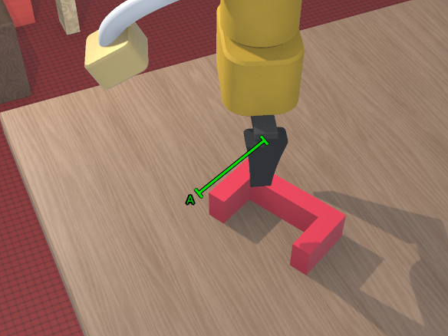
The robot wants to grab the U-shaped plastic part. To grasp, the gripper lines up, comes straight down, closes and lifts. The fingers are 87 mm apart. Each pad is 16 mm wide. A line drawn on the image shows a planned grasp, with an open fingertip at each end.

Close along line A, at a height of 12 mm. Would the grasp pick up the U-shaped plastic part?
No.
